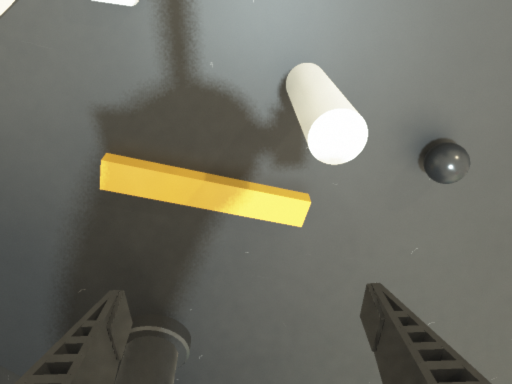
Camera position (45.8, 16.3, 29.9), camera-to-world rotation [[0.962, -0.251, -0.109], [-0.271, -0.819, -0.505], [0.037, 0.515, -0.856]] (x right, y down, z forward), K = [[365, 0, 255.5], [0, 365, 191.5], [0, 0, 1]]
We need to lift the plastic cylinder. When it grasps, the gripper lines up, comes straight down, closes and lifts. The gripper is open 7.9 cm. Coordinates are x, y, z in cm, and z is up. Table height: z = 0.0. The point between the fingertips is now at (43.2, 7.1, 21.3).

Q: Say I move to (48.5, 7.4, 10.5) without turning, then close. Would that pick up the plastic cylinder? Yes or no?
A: Yes

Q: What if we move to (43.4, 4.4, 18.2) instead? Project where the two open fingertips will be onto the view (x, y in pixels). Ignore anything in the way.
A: (180, 291) and (356, 286)

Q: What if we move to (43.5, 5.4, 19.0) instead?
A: (168, 288) and (358, 282)
